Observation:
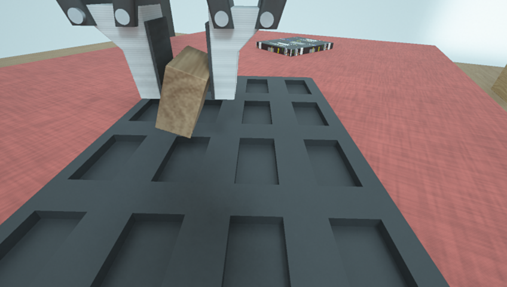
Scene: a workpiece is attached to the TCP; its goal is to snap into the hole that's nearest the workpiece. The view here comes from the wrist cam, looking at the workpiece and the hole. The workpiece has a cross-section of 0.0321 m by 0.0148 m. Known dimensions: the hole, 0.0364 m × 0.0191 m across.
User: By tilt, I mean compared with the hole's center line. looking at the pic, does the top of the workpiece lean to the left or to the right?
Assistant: right
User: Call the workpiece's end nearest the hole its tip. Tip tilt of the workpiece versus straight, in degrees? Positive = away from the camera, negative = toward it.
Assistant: +9°
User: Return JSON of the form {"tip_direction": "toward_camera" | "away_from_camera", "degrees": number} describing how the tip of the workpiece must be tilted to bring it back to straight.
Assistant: {"tip_direction": "toward_camera", "degrees": 9}
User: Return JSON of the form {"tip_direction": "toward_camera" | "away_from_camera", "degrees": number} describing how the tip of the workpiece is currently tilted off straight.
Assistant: {"tip_direction": "away_from_camera", "degrees": 9}
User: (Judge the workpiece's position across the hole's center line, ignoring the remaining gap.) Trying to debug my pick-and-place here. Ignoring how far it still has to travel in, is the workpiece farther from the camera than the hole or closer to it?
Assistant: Farther
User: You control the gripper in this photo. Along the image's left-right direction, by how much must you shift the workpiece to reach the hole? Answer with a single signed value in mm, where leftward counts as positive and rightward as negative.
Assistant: +2.3 mm
